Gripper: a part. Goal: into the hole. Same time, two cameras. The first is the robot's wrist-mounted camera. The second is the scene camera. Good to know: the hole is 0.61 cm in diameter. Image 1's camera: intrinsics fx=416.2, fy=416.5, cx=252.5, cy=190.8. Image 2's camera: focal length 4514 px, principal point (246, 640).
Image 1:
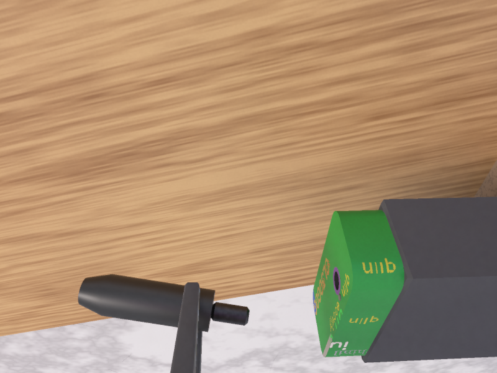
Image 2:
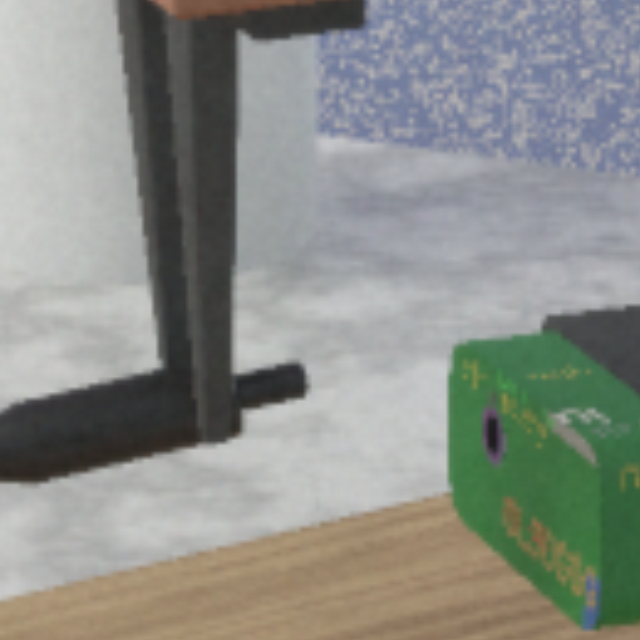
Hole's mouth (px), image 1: (336, 280)
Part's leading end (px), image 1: (248, 316)
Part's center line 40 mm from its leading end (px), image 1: (113, 295)
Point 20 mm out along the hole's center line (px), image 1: (274, 282)
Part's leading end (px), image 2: (305, 378)
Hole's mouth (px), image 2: (493, 435)
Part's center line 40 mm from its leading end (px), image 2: (37, 440)
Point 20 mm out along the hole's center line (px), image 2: (365, 450)
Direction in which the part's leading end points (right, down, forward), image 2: [0.96, -0.23, 0.15]
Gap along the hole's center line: 29 mm
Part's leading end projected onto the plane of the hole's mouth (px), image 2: (491, 356)
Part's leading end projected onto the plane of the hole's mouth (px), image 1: (345, 312)

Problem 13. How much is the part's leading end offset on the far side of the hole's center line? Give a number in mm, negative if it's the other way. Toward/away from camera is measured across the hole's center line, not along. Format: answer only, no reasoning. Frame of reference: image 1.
-7

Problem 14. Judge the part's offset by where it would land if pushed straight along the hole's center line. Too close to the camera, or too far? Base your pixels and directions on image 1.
Too close.

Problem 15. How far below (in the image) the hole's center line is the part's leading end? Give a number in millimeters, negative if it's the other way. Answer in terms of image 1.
10

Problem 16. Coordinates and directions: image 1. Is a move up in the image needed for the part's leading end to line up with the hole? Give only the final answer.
Yes

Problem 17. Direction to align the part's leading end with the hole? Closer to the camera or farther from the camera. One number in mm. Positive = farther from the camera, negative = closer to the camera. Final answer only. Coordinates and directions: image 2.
3
